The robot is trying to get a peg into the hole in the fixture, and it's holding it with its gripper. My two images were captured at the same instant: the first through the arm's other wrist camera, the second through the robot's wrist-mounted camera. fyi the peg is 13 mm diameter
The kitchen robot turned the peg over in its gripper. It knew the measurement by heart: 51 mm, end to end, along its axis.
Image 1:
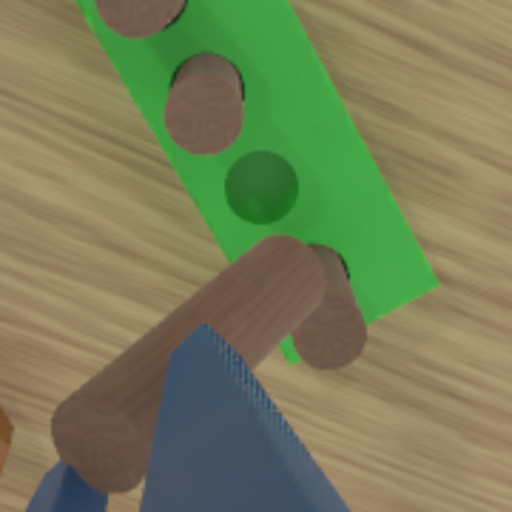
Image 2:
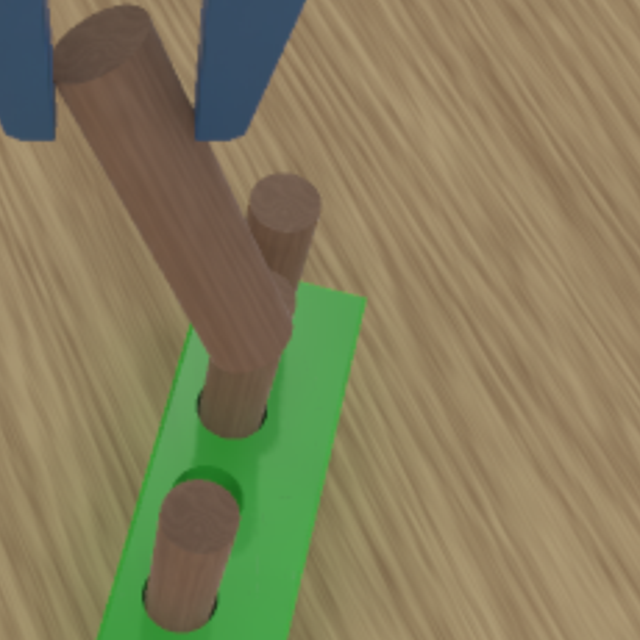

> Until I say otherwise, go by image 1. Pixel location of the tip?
(285, 275)
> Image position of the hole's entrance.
(261, 187)
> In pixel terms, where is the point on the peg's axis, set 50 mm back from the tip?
(103, 440)
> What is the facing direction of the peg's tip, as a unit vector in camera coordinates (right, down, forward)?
[0.46, -0.44, 0.77]
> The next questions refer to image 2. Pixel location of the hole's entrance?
(206, 498)
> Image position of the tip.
(250, 337)
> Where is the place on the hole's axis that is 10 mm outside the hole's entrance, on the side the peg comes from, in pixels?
(212, 477)
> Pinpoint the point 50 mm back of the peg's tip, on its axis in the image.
(102, 52)
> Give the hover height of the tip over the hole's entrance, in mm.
64 mm
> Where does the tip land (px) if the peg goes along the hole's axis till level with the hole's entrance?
(206, 511)
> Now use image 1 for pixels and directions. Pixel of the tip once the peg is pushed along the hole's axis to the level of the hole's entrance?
(270, 198)
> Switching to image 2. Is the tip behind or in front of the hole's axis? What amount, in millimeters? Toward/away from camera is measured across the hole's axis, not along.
In front, 3 mm
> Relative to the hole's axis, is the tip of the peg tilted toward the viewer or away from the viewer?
Toward
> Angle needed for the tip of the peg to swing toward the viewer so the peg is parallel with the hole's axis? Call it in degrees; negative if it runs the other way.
-5.7
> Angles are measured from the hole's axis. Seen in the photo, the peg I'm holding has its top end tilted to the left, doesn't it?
Yes
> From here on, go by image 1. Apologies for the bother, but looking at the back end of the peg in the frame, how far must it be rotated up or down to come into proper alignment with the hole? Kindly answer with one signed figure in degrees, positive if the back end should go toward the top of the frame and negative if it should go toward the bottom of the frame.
+10.1°
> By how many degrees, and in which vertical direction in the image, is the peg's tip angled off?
10.1° up
